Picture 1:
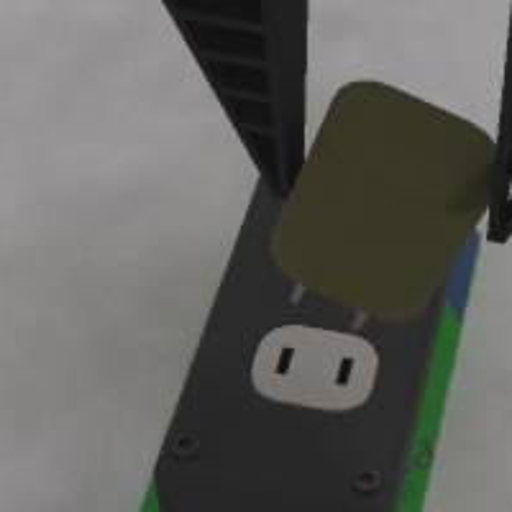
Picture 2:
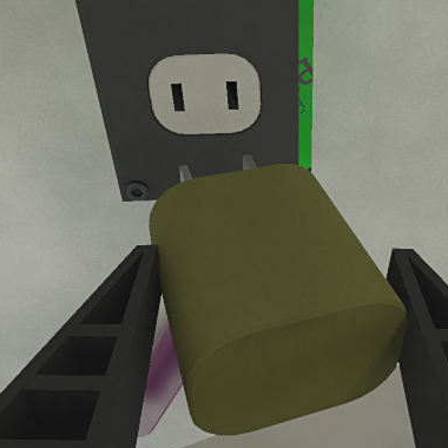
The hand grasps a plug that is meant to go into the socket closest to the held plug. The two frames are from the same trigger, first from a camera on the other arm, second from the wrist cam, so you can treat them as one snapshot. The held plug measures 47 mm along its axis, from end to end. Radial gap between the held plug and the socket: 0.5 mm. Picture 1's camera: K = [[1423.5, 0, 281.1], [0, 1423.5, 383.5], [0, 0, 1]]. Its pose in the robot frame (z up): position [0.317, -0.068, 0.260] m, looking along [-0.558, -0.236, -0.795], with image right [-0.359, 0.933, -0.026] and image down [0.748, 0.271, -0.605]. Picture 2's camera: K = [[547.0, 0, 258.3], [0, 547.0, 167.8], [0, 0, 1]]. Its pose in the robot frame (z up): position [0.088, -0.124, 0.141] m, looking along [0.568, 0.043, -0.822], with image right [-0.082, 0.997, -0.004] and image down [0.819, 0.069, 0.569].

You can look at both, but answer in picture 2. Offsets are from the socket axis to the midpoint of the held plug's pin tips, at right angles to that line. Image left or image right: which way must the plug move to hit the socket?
Image left
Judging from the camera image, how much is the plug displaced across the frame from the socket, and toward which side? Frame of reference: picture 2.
5 mm toward the right
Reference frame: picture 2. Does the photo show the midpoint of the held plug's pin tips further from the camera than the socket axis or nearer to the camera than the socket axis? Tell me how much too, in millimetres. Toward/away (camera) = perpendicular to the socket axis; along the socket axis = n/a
3 mm further
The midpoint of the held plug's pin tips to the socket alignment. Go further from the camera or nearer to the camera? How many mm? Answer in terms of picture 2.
3 mm nearer
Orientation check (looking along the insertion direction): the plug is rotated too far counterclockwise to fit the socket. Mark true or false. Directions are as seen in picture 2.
False
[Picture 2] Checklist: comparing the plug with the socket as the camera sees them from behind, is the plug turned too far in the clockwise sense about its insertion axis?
Yes
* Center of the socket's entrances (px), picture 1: (314, 366)
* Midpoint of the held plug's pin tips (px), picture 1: (328, 305)
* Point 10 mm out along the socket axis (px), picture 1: (314, 335)
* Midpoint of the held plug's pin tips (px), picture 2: (215, 172)
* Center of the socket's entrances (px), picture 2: (205, 96)
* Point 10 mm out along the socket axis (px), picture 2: (201, 117)
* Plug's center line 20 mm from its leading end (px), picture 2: (244, 237)
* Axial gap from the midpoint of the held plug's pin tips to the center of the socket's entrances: 25 mm
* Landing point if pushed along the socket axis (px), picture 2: (222, 111)
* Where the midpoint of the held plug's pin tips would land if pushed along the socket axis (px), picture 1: (328, 384)
